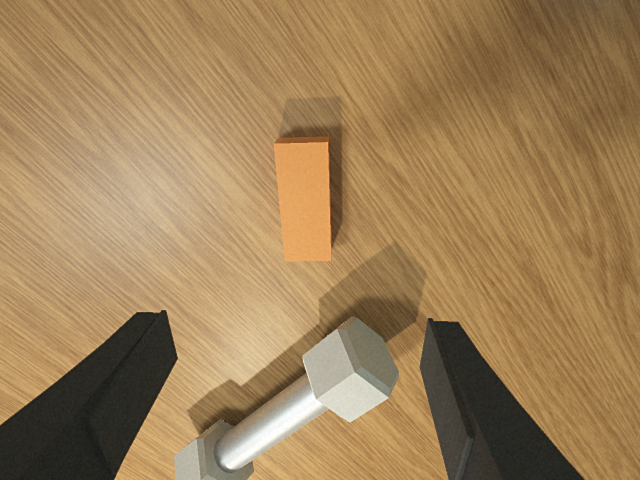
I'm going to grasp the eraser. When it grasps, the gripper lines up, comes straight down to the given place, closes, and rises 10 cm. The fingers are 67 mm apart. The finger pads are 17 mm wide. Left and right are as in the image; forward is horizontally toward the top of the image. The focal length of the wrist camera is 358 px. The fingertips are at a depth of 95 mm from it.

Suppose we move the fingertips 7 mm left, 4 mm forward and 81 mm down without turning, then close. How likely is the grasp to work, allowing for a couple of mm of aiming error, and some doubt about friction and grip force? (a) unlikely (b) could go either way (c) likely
a

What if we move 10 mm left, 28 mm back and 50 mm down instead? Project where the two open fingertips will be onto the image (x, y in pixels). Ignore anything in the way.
[210, 304] and [365, 308]

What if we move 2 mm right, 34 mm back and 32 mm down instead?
[226, 345] and [398, 351]

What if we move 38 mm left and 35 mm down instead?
[110, 264] and [294, 268]

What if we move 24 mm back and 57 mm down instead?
[236, 288] and [388, 292]

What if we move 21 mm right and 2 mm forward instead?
[248, 331] and [505, 340]

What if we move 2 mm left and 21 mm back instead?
[179, 387] and [406, 397]

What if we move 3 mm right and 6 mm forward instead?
[181, 316] and [440, 324]

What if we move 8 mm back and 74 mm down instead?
[242, 237] and [387, 240]
